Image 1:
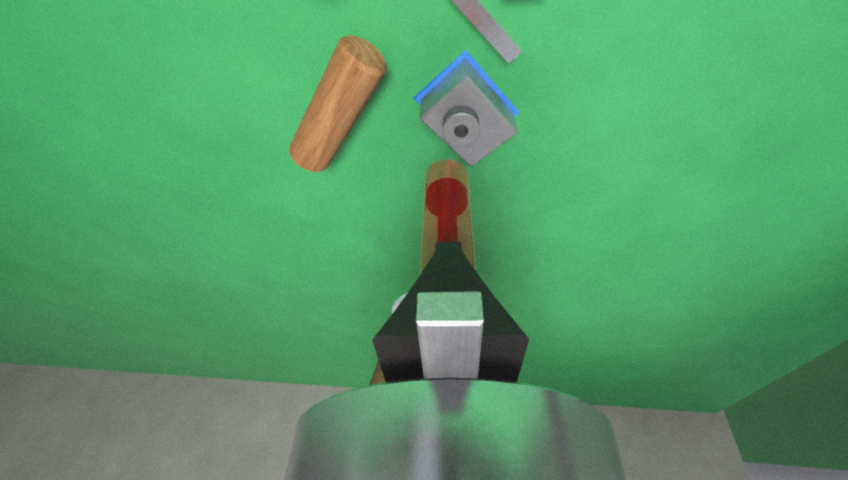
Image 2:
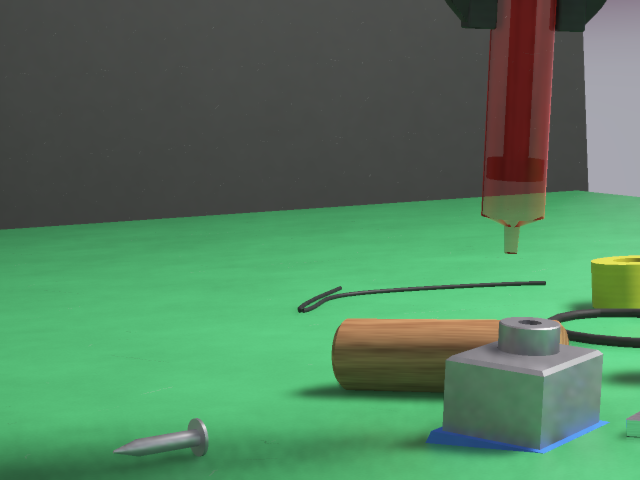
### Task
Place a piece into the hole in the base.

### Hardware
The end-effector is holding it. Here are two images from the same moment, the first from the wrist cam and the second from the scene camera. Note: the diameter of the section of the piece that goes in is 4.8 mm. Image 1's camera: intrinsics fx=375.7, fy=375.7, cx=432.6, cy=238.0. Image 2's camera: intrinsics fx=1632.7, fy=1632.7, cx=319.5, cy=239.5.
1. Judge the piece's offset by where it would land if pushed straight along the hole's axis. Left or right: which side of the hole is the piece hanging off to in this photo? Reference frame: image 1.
left
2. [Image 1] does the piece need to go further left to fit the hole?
no
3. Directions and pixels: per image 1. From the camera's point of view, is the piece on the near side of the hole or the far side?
The far side.
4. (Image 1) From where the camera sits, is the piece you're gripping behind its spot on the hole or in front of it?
Behind
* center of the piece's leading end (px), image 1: (446, 162)
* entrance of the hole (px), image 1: (461, 131)
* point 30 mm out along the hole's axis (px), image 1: (463, 166)
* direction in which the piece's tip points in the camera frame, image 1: [0.02, -0.72, 0.69]
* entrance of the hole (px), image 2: (529, 322)
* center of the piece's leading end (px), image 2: (510, 253)
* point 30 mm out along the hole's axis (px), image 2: (535, 225)
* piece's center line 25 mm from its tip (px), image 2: (515, 172)
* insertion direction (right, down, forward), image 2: [-0.04, 0.99, 0.14]
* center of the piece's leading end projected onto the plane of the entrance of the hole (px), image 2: (507, 317)
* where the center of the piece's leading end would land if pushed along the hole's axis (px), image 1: (446, 139)
